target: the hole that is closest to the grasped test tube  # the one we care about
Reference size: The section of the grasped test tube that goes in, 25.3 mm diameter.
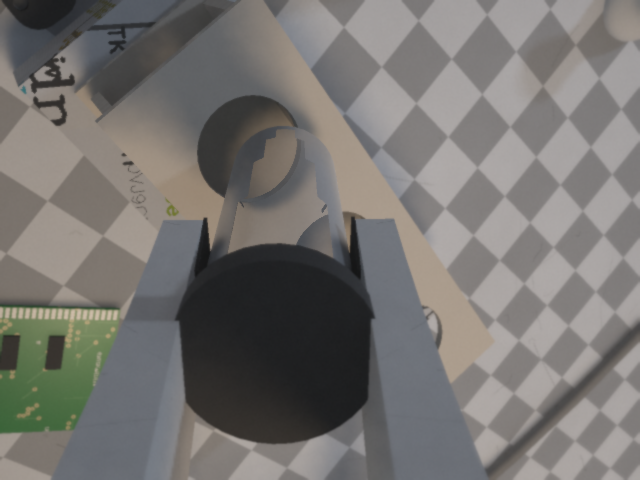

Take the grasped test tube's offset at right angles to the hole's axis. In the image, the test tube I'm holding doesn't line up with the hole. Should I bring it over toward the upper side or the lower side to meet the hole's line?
upper

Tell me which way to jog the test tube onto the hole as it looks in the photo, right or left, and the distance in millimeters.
Left, 6.9 millimeters

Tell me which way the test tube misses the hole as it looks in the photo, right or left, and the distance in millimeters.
Right, 6.9 millimeters

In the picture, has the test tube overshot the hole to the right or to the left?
It has overshot to the right.

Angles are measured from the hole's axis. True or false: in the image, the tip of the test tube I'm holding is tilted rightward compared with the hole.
True

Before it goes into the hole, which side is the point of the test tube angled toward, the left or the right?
It's angled toward the right.
